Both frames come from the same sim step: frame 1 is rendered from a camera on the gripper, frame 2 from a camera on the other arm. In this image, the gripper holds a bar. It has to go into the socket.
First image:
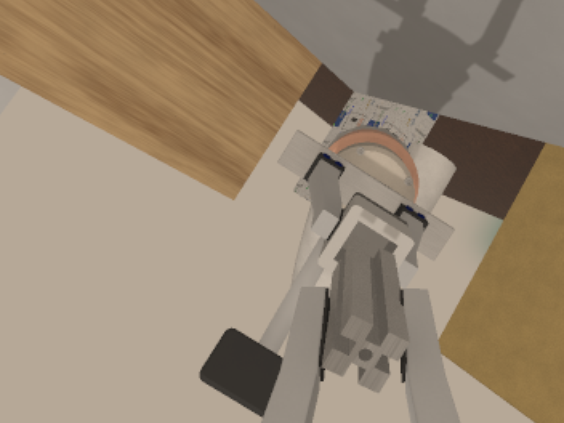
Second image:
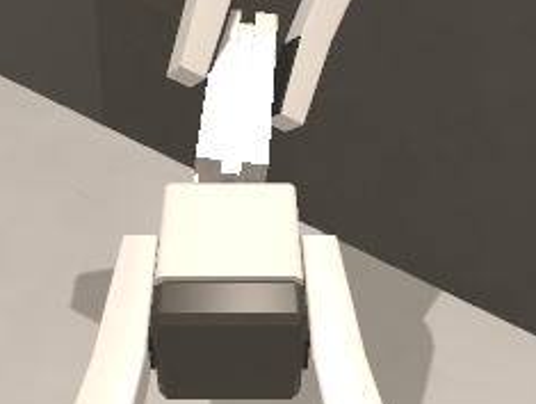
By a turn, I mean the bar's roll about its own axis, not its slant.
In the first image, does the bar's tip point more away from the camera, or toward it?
Away
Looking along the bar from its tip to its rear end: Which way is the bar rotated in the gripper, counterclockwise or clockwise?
Counterclockwise
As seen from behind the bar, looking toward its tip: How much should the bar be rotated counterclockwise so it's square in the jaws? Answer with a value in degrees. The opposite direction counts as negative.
27
